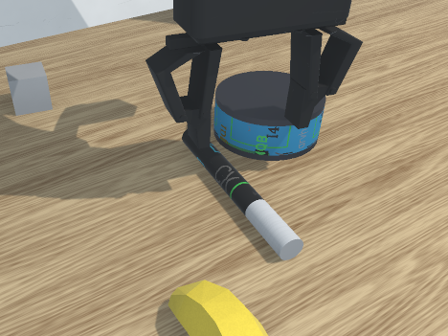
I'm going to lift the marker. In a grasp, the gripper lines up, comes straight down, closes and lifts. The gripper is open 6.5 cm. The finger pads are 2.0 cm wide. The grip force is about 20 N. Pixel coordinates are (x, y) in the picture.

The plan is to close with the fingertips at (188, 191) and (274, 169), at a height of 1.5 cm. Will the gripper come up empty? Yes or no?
Yes
